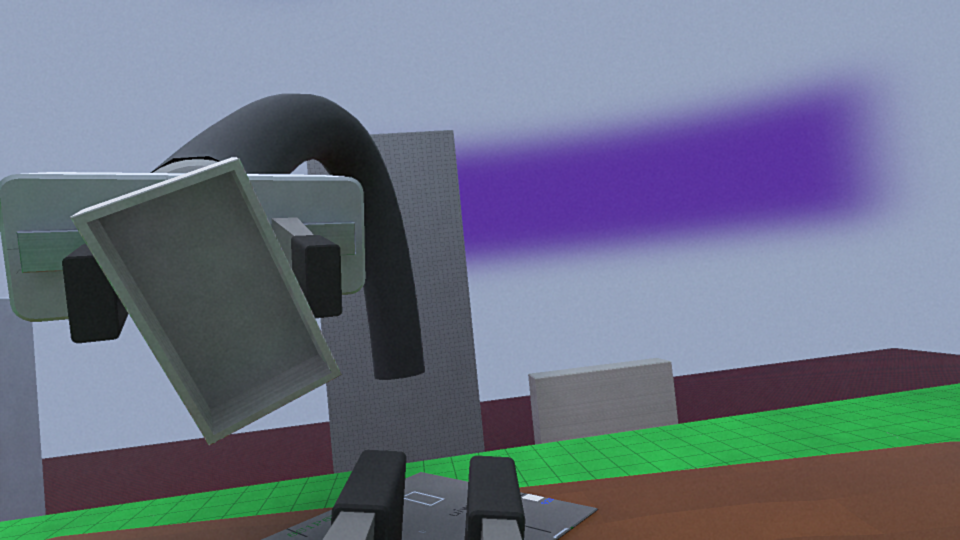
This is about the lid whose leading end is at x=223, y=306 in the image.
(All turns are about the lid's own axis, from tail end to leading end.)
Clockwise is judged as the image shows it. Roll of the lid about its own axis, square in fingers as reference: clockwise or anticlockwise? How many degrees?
Anticlockwise, 21°

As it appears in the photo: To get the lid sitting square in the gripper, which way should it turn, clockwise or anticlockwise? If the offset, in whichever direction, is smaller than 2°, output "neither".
Clockwise

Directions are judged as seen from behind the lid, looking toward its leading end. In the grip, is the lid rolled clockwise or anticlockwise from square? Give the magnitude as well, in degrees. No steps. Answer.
Clockwise, 21°
